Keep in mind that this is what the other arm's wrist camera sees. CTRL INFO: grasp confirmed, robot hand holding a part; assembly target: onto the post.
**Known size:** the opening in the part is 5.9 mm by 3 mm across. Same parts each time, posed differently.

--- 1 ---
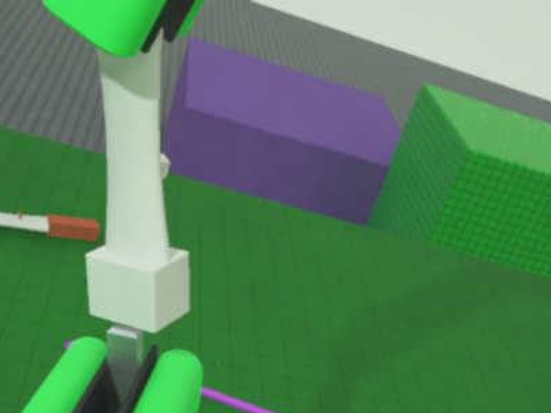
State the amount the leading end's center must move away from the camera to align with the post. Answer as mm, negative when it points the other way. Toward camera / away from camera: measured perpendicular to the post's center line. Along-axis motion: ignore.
0.9
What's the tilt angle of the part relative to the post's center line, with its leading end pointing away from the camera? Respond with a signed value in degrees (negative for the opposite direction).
-3
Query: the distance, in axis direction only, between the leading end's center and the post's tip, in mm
3.5 mm

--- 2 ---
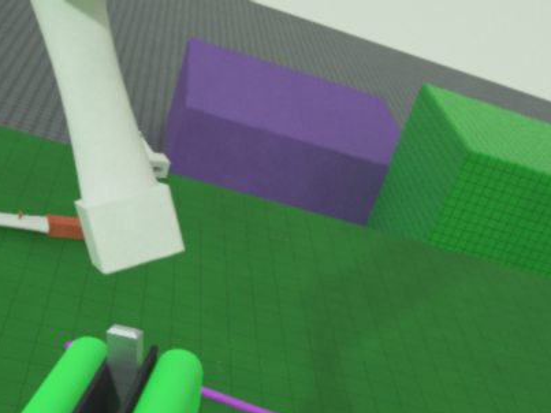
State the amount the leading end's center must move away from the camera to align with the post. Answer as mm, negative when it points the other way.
0.8
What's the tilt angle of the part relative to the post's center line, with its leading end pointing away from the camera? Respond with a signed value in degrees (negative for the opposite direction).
-12
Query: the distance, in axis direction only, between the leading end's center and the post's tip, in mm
13.6 mm

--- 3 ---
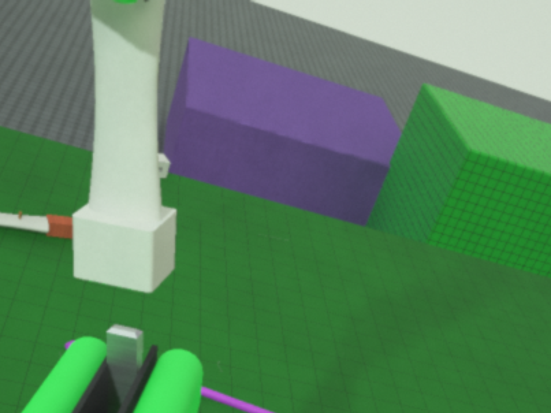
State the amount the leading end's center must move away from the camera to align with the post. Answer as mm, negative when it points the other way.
0.0
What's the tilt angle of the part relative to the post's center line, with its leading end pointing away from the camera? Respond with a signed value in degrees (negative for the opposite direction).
0
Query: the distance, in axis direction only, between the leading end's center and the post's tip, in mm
10.4 mm

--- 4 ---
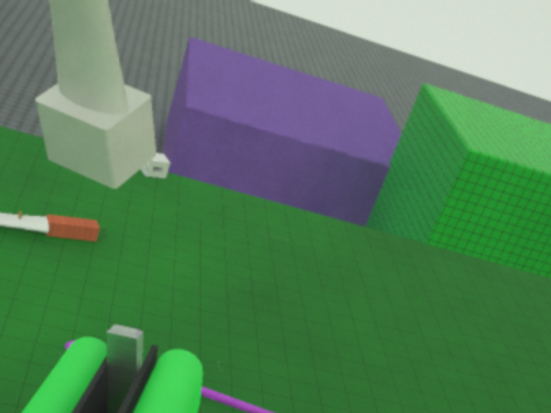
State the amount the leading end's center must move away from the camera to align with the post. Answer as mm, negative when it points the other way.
-1.8
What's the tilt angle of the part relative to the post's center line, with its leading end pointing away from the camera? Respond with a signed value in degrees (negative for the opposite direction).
18
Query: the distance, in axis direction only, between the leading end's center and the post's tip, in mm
29.3 mm

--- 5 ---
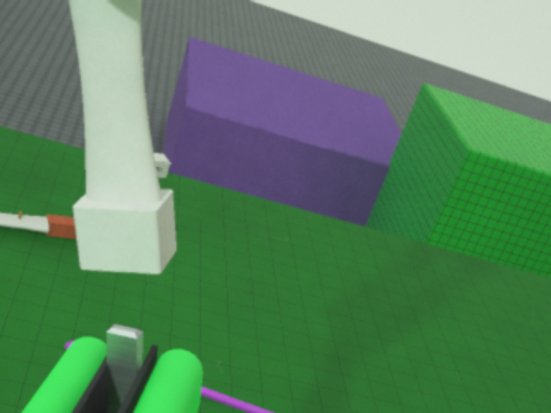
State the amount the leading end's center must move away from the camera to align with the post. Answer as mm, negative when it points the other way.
-1.4
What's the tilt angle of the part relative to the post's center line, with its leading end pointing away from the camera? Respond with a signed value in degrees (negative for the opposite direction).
-2
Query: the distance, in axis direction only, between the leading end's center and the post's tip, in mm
12.1 mm

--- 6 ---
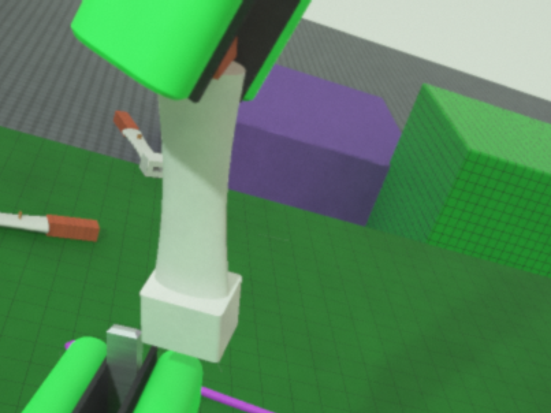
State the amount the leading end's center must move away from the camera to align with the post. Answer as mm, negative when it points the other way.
4.0
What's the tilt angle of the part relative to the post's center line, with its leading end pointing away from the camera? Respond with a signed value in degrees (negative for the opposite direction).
15
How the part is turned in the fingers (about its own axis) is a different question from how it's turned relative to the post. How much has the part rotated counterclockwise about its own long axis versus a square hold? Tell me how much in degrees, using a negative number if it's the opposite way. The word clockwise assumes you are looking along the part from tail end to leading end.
2
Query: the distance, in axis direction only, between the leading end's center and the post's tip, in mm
1.8 mm

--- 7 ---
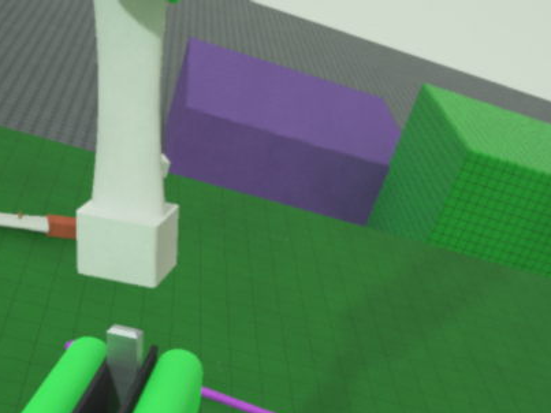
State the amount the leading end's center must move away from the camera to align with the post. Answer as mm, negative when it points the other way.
-1.2
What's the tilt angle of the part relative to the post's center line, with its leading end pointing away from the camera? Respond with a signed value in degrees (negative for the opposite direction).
0
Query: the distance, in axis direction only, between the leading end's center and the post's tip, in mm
10.6 mm

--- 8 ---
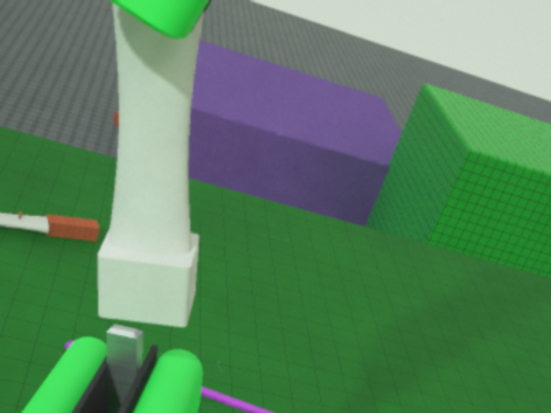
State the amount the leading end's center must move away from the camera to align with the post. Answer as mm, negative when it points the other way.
9.5
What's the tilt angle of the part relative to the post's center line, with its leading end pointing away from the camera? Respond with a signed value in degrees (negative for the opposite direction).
5
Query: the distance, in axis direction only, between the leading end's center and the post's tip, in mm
9.6 mm
